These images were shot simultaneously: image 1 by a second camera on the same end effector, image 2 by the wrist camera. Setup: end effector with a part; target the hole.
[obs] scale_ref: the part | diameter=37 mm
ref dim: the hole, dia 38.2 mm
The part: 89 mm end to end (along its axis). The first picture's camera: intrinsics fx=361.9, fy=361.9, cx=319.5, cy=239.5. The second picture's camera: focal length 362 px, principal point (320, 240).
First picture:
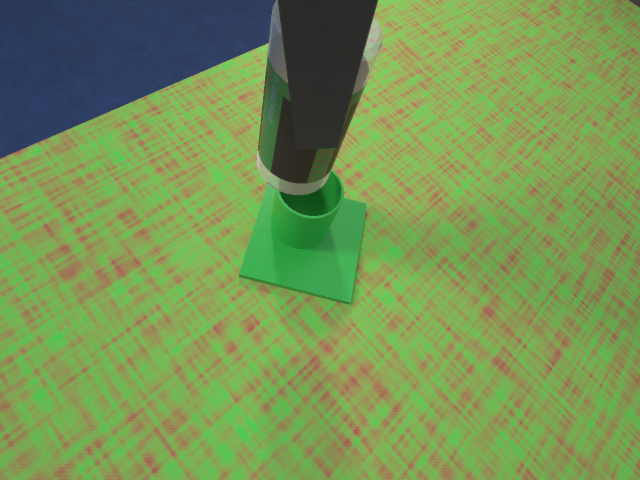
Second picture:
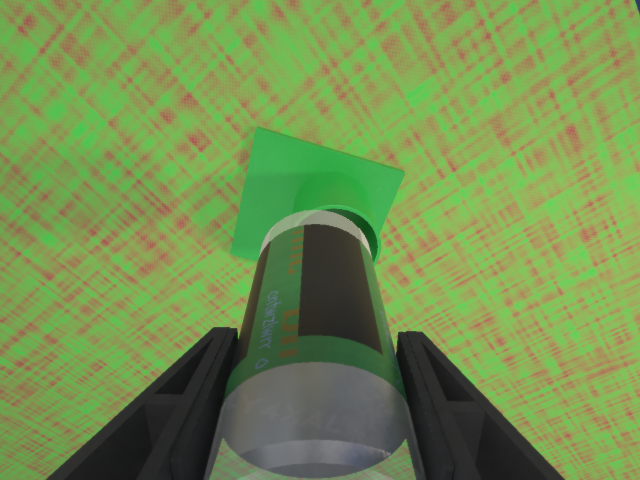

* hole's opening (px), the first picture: (310, 187)
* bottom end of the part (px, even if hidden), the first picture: (293, 166)
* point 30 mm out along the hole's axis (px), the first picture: (320, 156)
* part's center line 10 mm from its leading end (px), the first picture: (296, 153)
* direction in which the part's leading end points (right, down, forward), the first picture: [-0.22, 0.44, 0.87]
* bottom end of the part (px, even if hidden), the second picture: (315, 256)
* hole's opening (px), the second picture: (333, 248)
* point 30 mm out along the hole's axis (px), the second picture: (335, 290)
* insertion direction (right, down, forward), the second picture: [0.01, -0.48, 0.88]
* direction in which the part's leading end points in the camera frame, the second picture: [-0.01, -0.50, 0.86]
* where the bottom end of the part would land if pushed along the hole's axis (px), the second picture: (317, 218)
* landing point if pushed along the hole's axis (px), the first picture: (286, 197)

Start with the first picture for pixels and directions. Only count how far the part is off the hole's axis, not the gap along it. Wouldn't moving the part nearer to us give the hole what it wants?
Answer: No
